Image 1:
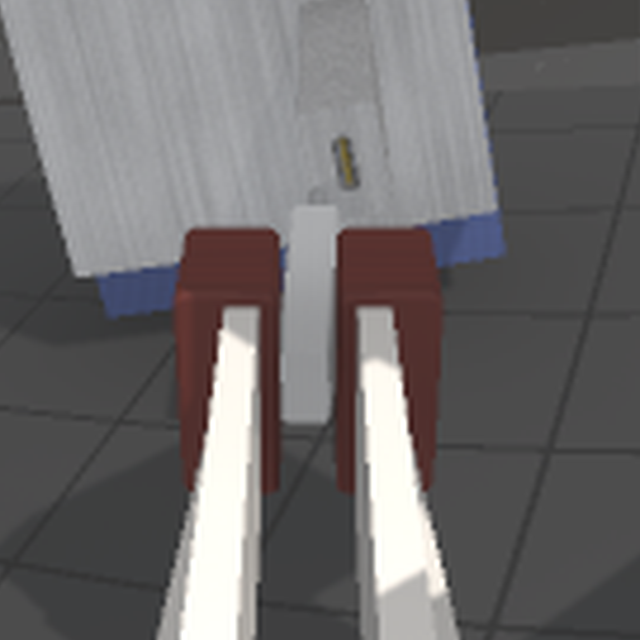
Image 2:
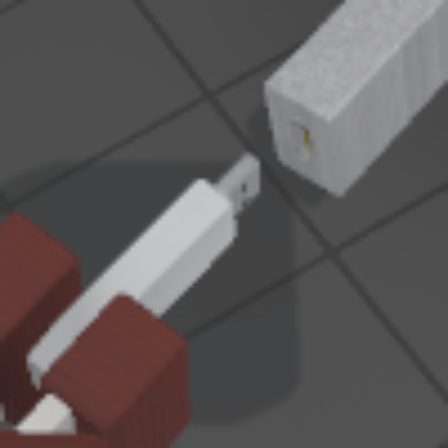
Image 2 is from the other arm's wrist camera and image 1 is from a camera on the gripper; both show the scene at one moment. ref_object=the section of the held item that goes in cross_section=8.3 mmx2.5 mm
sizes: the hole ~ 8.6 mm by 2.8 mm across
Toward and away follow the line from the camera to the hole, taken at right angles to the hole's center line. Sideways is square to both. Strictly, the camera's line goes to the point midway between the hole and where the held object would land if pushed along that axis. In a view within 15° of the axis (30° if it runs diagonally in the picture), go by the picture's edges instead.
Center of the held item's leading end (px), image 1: [318, 214]
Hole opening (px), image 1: [345, 163]
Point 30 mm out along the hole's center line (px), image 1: [350, 276]
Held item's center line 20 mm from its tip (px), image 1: [312, 294]
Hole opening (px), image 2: [302, 141]
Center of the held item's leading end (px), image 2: [254, 171]
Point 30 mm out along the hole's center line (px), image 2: [148, 307]
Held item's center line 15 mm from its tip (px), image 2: [175, 250]
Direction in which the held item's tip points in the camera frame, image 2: [0.58, -0.64, 0.50]
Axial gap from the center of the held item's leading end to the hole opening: 5 mm
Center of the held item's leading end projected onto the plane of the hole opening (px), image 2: [279, 145]
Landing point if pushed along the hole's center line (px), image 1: [318, 196]
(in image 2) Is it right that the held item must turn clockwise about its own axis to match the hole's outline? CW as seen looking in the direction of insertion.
No
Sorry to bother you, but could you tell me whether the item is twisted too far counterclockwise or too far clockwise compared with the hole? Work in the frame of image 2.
Clockwise
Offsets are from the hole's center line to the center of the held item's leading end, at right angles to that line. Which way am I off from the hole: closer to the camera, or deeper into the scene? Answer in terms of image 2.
Deeper into the scene.
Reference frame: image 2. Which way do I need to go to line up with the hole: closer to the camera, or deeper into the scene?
Closer to the camera.
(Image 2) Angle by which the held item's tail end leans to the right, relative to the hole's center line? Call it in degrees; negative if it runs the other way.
-2
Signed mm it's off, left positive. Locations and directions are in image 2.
2 mm
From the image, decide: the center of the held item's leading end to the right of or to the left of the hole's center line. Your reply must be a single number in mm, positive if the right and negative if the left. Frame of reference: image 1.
-4
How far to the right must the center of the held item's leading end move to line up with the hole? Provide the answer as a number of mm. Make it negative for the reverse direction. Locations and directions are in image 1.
4
